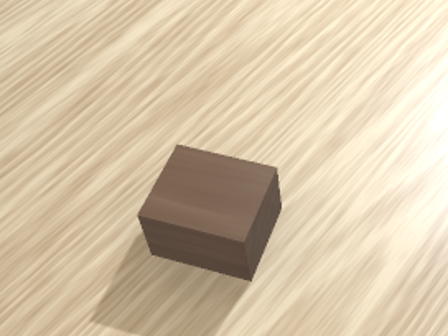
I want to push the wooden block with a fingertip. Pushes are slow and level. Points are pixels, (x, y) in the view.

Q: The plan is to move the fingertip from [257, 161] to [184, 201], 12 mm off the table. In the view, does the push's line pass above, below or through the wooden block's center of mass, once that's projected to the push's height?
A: Above it

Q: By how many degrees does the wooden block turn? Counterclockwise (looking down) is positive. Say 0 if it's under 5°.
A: 26
